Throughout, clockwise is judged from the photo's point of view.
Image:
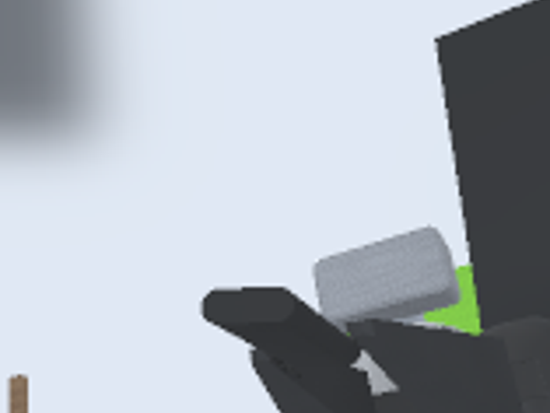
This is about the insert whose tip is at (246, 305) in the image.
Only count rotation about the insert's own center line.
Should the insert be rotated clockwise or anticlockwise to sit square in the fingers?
anticlockwise
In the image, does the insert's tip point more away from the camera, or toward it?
toward
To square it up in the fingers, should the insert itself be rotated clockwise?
no
